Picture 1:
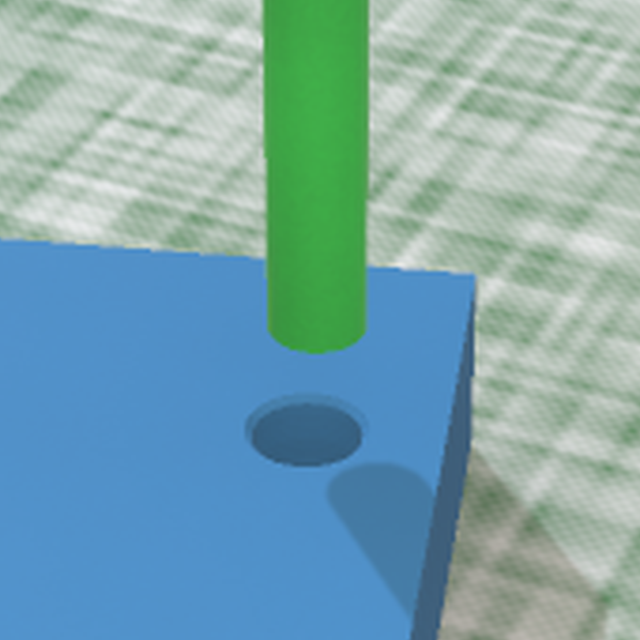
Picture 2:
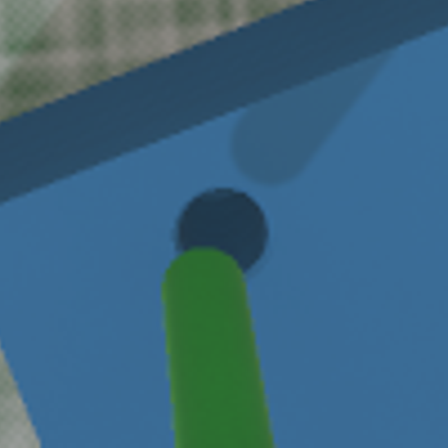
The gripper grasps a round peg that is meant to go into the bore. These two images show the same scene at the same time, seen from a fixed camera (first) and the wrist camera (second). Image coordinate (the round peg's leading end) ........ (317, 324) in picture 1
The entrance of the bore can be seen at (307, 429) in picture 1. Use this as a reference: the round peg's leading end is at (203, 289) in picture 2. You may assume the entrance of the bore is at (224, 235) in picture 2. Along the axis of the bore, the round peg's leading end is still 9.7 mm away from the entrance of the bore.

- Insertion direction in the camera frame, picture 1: [-0.02, 0.84, 0.54]
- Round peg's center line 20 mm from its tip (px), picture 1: (316, 136)
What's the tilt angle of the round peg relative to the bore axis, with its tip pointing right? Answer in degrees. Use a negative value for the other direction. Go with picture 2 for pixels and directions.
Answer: 0
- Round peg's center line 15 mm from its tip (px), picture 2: (215, 376)
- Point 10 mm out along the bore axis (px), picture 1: (306, 339)
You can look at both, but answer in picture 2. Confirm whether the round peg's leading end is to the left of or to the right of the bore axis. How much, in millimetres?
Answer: 3.1 mm left
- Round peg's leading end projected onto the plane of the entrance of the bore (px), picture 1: (317, 411)
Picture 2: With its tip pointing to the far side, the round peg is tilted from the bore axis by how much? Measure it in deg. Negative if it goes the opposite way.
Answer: 0
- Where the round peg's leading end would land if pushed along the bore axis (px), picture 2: (197, 241)
